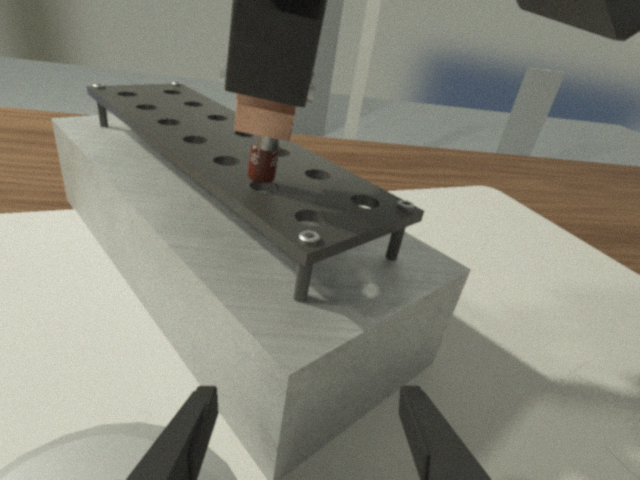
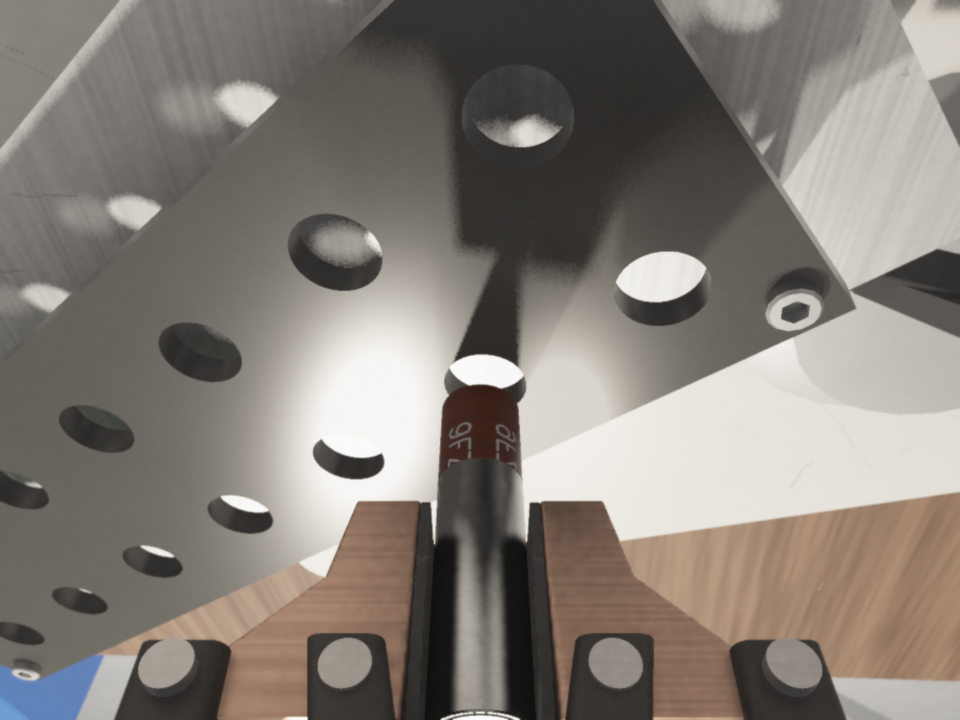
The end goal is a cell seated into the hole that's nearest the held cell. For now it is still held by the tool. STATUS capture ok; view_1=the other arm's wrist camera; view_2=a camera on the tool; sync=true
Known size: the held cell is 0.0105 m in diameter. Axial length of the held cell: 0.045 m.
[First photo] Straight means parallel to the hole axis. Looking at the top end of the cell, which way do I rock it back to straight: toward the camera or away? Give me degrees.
Away from the camera, 4.7°

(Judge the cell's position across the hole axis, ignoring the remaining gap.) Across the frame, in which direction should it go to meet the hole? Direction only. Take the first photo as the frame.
right

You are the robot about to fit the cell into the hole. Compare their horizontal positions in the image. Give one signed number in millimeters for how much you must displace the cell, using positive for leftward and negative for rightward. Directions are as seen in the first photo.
-1.5 mm

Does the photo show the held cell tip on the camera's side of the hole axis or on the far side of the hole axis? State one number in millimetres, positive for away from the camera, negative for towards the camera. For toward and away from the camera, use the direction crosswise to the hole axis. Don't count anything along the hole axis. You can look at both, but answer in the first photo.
0.5

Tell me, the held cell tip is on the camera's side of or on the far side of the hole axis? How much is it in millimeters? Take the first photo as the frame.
0.5 mm to the far side
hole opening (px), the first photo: [264, 186]
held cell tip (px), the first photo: [260, 177]
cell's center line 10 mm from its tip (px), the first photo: [264, 153]
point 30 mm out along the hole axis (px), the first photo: [270, 107]
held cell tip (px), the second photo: [480, 410]
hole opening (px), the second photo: [485, 385]
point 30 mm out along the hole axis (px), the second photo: [465, 582]
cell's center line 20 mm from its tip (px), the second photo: [480, 529]
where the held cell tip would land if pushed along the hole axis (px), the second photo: [482, 392]
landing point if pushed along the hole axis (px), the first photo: [260, 185]
